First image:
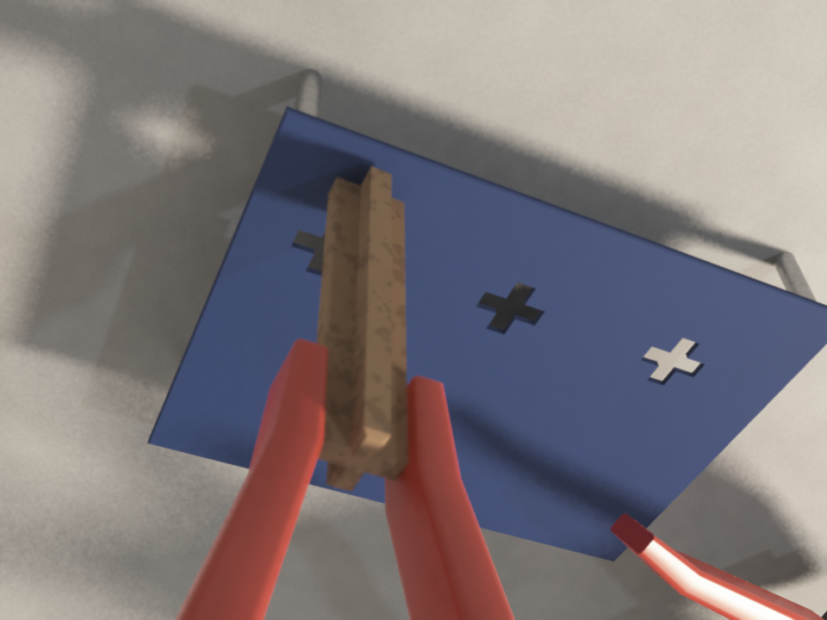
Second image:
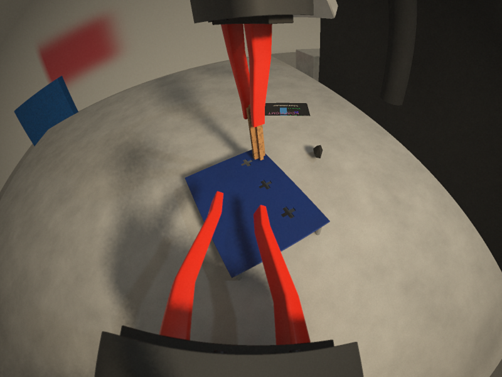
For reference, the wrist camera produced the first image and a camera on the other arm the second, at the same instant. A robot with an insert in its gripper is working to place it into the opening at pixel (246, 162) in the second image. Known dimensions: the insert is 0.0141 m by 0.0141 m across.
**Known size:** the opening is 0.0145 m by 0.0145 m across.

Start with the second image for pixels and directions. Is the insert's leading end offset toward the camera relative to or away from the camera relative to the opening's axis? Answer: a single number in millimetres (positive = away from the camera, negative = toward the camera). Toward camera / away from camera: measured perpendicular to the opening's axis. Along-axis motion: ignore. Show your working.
The second image: tip at x=259, y=157, opening at x=246, y=162
The first image: tip at x=366, y=195, opening at x=328, y=249
Let g be the gap along the axis, d the offset away from the second image's camera, and s the offset to the right in the second image
s ≈ 15.4 mm
In the second image it looks 4.0 mm out along the axis: 0.76 g + 0.65 d - 0.03 s = 4.0
In the first image it looks -10.8 mm out along the axis: 0.62 g - 0.54 d - 0.57 s = -10.8
Solving: g = 1.3 mm, d = 5.3 mm
Answer: 5.3
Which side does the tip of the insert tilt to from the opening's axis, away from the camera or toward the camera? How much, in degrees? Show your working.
If it were straight, the insert would be seen about 51° from end-on
It's seen about 51° from end-on
Its tail end leans 51 - 51 = 0°
Answer: 0 degrees
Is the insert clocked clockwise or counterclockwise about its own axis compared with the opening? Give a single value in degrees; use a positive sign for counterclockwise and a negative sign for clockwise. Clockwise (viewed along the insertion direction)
-1
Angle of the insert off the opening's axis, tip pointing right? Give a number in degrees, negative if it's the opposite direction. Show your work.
Tip at x=259, y=157
30 mm back along its center line: x=256, y=136
If it were straight, that would be at x=257, y=136
The difference has a component of 0.5 px left
At about 0.92 px/mm, that's 0.5 / 0.92 = 0.5 mm
Its tail end leans asin(0.5 / 30) = 1° that way, so its tip points right
Answer: 1
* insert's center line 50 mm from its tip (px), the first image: x=360, y=382
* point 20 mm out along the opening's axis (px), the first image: x=325, y=314
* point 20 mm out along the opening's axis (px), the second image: x=244, y=148
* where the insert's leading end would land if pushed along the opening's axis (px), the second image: x=259, y=158
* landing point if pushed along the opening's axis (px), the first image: x=366, y=191
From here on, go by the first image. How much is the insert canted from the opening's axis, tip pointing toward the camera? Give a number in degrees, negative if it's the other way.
1
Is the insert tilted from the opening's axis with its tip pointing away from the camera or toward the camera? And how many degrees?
toward, 1 degree
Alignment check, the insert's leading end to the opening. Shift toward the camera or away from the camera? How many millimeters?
away, 14.6 mm
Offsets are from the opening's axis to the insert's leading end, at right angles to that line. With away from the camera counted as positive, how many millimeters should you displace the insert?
14.6 mm
